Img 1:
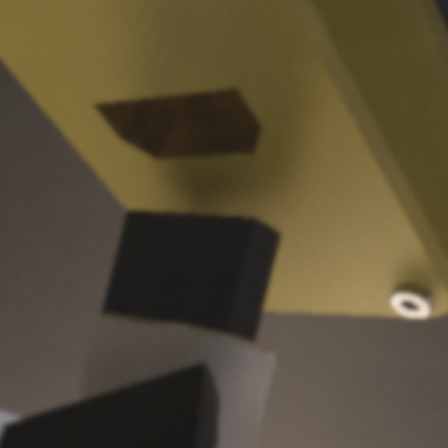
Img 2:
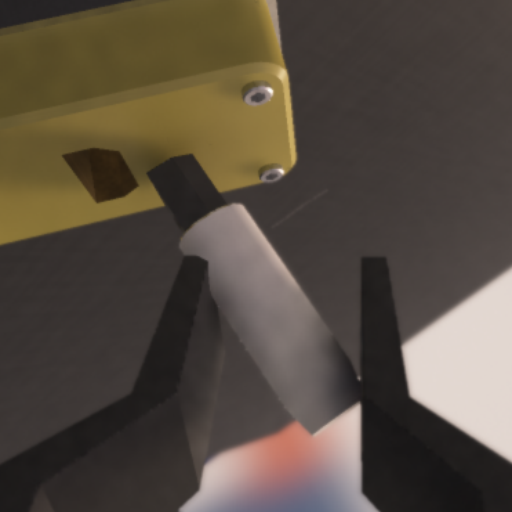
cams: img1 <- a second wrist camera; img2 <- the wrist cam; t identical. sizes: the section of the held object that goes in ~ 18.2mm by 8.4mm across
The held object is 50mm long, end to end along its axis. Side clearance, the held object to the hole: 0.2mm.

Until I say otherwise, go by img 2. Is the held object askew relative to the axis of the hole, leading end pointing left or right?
left
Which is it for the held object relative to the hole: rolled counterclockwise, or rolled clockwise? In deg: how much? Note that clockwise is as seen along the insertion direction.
counterclockwise, 0.7°
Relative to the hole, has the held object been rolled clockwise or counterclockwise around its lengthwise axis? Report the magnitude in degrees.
counterclockwise, 0.7°
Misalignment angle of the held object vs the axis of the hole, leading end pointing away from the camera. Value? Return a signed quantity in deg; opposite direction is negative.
-1.4
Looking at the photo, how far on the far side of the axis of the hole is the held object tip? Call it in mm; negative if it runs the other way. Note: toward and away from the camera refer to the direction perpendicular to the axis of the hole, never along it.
0.3
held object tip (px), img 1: [211, 224]
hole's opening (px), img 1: [183, 127]
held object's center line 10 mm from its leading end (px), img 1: [189, 312]
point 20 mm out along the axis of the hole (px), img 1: [104, 288]
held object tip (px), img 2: [177, 179]
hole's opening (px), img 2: [105, 175]
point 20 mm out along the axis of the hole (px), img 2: [122, 280]
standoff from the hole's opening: 3.0 mm
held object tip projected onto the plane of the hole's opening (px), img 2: [174, 165]
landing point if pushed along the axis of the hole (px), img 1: [221, 203]
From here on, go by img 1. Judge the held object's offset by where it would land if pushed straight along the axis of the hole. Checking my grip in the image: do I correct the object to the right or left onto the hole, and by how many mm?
Left, 7.1 mm
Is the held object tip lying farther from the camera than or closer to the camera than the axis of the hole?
farther
